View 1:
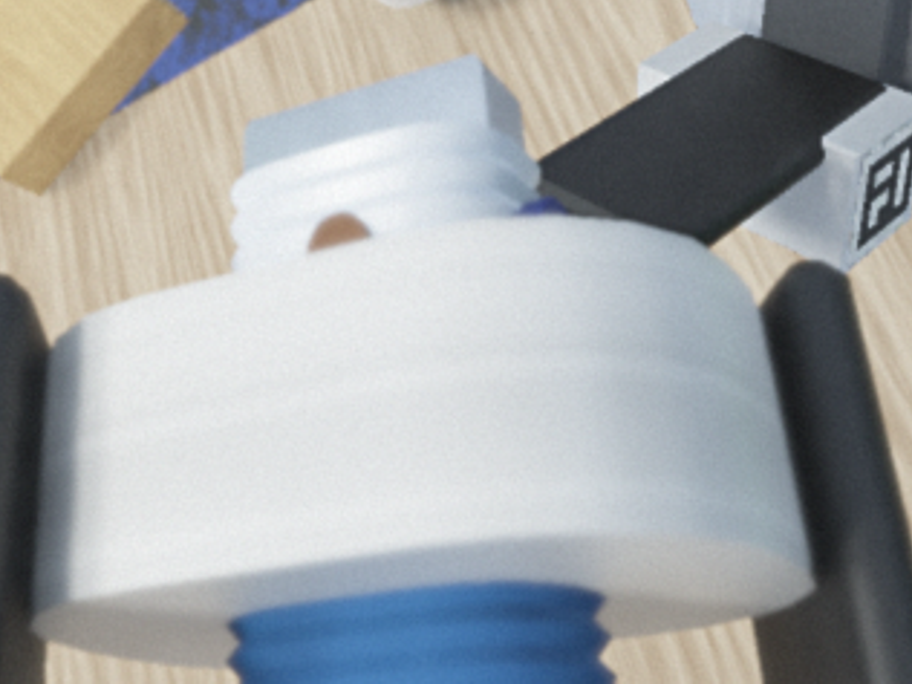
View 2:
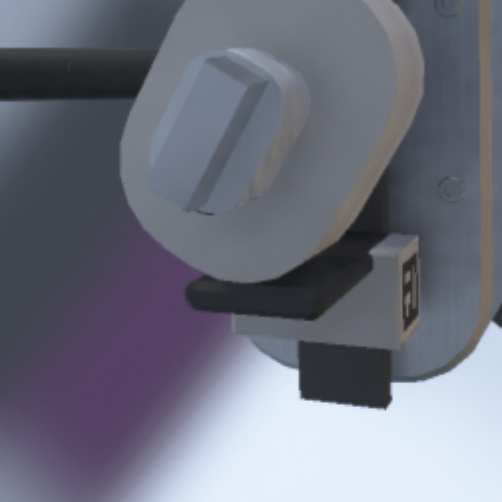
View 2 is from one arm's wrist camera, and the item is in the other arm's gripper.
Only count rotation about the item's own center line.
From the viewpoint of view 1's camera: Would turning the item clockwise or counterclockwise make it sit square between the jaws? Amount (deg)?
Clockwise, 31°

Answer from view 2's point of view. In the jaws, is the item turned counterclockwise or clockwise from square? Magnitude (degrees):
Clockwise, 31°

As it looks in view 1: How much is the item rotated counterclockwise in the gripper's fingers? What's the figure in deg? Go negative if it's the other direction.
31

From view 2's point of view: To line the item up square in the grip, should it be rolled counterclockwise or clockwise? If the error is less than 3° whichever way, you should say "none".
Counterclockwise
